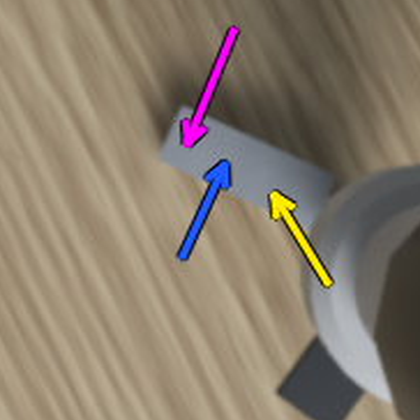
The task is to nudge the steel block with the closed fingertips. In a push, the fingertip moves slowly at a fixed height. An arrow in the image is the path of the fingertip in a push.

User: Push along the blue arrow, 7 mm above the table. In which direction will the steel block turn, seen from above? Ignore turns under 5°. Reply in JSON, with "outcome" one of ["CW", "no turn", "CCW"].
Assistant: {"outcome": "CW"}
